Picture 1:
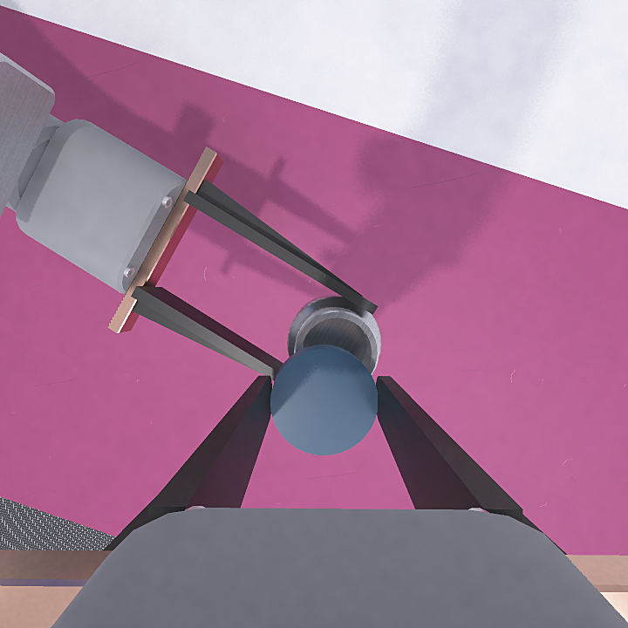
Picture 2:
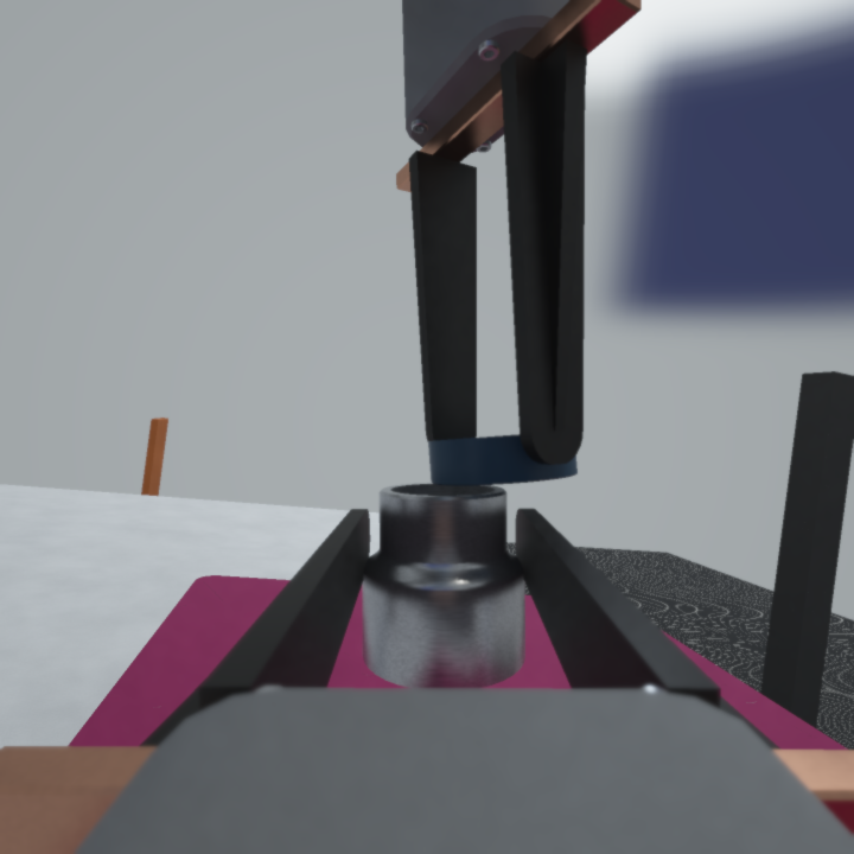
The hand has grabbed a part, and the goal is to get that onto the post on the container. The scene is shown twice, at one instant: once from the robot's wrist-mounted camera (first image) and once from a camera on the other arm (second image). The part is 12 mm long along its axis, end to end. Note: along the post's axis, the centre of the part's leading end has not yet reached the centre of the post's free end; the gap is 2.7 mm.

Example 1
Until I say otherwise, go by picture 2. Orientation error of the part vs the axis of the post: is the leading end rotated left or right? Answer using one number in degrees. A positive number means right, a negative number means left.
4.1
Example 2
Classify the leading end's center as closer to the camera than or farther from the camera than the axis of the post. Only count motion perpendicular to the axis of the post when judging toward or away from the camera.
Farther
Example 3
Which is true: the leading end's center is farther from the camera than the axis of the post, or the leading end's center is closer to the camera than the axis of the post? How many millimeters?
Farther, 4.9 mm
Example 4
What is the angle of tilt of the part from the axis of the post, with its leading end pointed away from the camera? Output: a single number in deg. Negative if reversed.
-1.0
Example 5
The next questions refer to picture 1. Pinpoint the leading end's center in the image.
(322, 394)
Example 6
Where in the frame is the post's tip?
(336, 352)
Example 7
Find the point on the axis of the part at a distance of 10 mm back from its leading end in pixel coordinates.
(324, 401)
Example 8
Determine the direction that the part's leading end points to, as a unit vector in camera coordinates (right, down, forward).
[-0.04, -0.05, 1.00]
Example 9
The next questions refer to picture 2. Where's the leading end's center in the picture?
(502, 477)
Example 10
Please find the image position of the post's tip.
(442, 489)
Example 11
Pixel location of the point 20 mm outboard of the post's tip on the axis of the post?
(442, 416)
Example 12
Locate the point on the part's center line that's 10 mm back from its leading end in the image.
(500, 442)
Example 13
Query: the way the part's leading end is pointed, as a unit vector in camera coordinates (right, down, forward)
[0.07, 1.00, -0.03]
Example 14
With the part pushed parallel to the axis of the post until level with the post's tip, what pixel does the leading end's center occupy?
(503, 487)
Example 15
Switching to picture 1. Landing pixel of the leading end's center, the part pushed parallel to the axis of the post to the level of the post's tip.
(322, 391)
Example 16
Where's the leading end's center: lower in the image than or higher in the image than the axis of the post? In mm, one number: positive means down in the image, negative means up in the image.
16.4
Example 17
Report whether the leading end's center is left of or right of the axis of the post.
Left
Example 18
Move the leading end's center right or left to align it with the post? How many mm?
Right, 5.7 mm
